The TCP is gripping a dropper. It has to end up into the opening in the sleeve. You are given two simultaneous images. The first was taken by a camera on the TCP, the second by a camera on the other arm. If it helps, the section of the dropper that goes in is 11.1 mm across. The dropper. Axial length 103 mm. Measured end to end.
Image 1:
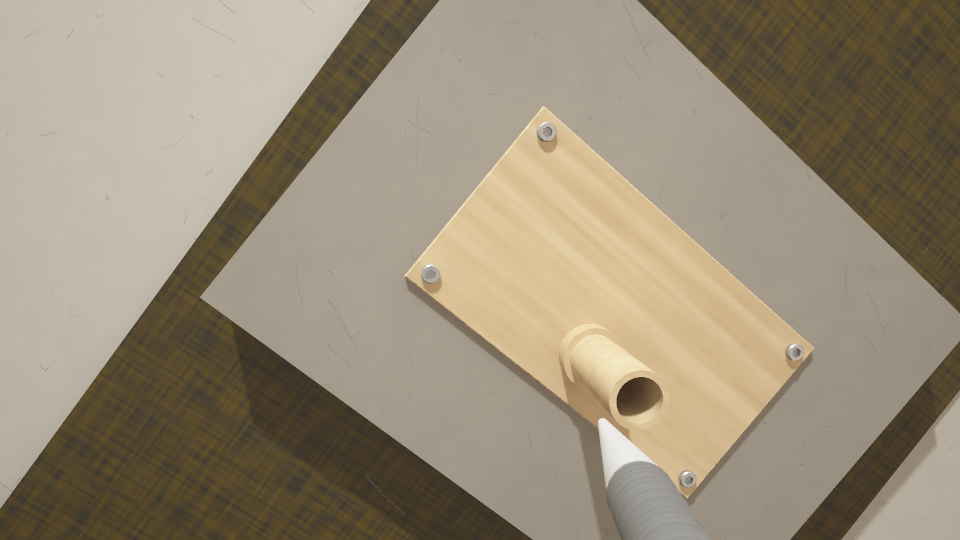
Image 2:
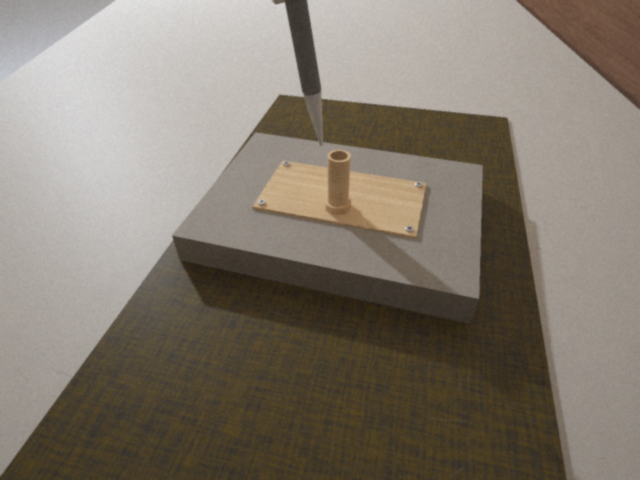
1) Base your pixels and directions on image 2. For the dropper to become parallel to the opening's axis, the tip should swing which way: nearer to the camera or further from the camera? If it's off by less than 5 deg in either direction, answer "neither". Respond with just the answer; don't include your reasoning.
neither
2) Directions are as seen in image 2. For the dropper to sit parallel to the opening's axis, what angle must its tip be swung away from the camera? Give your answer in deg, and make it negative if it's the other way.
-1
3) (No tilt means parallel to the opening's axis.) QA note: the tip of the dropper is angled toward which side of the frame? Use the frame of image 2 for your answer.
Right
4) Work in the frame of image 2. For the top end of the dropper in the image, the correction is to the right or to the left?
right
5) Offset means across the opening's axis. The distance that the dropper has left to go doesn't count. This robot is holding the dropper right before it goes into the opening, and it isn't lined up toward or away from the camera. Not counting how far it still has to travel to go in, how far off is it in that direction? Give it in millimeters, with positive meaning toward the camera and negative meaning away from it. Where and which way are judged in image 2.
+6.2 mm
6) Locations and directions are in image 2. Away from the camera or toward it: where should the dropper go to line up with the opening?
Away from it
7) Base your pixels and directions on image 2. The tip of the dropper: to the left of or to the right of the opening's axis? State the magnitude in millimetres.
11.6 mm left
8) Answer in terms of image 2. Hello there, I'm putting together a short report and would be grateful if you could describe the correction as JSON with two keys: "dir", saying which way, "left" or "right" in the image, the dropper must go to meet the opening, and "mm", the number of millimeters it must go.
{"dir": "right", "mm": 11.6}
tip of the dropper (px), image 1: (602, 422)
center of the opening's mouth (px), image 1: (639, 400)
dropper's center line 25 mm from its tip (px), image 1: (625, 466)
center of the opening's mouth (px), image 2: (339, 155)
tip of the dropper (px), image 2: (321, 145)
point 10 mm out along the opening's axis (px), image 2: (339, 142)
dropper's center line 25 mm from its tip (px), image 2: (315, 109)
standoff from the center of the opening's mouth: 11.4 mm
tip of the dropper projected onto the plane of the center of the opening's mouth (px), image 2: (321, 160)
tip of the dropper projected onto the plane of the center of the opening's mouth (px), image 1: (588, 405)
